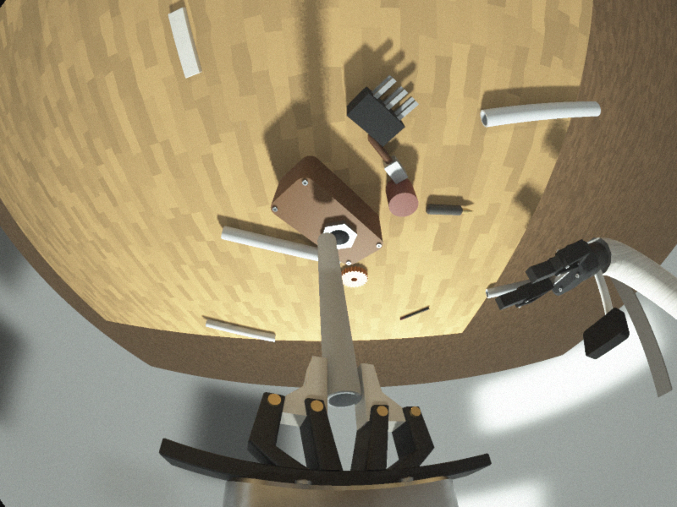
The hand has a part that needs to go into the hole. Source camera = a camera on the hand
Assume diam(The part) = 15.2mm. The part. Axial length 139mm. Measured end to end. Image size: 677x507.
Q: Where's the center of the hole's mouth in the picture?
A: [338, 237]
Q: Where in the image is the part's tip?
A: [326, 240]
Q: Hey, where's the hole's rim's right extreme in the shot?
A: [349, 238]
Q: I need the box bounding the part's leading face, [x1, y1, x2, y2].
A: [317, 232, 336, 248]
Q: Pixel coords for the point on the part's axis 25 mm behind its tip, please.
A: [328, 256]
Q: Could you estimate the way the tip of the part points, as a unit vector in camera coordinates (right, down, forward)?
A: [-0.10, -0.50, 0.86]
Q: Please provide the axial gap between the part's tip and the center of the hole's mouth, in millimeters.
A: 15.4
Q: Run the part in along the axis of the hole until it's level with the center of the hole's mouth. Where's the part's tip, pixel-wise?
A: [327, 228]
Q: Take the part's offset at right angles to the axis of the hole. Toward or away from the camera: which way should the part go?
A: Away from the camera
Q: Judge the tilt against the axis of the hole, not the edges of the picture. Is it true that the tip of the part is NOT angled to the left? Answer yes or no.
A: no
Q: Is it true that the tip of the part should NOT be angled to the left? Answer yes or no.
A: yes
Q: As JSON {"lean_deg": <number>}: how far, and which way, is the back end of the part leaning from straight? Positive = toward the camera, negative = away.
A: {"lean_deg": 18}
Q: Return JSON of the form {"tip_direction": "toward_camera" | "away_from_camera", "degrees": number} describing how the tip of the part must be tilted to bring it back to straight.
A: {"tip_direction": "toward_camera", "degrees": 18}
